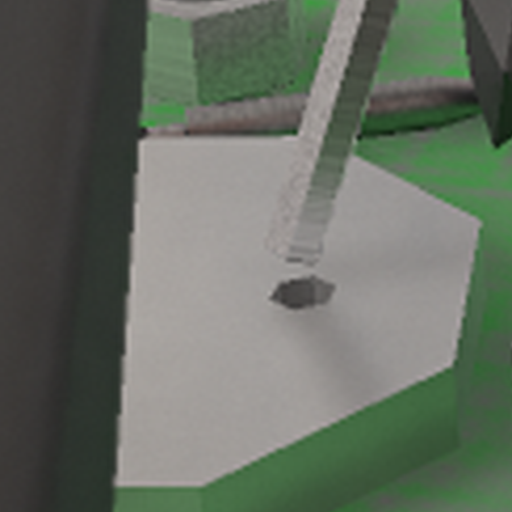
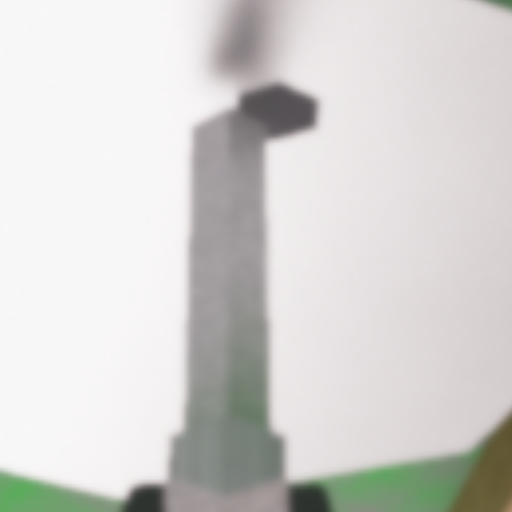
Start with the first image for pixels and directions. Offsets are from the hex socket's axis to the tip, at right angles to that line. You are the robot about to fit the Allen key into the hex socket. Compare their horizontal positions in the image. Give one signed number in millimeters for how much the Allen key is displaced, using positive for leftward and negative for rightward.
+0.9 mm

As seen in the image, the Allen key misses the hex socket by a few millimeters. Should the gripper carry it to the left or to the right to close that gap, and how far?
To the right, 0.9 mm

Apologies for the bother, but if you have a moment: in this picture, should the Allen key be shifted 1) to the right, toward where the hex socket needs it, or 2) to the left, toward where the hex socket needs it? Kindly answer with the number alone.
1

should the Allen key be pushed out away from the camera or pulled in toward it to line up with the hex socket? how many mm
pulled in toward the camera, 3.9 mm

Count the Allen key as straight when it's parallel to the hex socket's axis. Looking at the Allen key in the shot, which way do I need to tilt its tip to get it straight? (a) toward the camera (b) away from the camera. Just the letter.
b

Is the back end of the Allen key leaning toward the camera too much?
No

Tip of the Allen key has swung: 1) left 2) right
1

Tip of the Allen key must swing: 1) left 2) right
2
